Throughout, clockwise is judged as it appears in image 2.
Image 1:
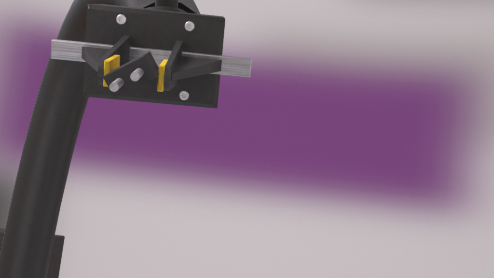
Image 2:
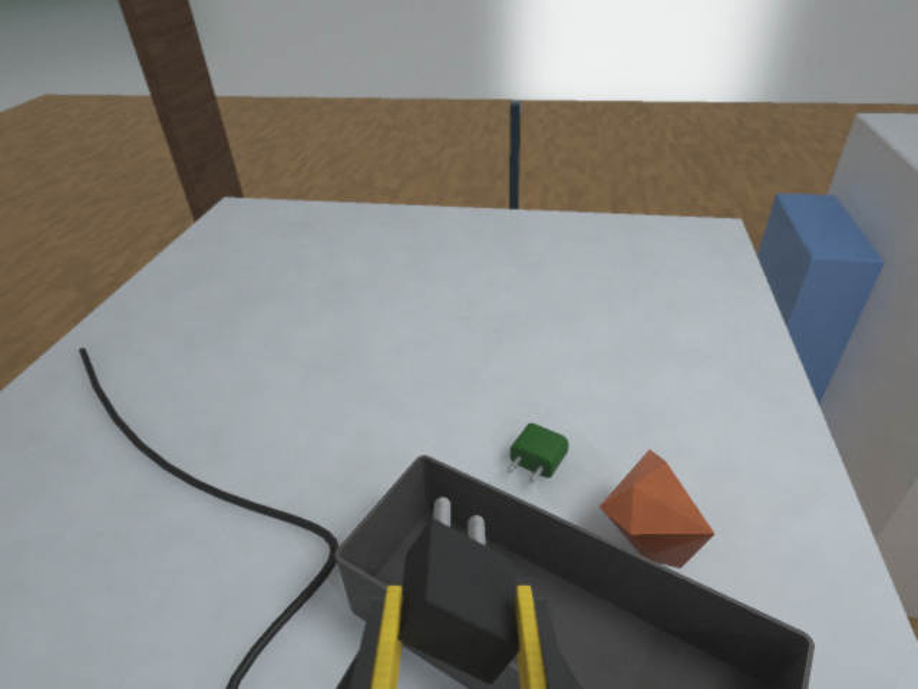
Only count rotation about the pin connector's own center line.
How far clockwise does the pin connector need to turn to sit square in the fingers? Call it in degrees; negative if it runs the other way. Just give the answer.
-31.9
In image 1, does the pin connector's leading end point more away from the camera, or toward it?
Toward
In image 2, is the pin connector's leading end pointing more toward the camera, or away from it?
Away
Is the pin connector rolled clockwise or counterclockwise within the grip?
Clockwise
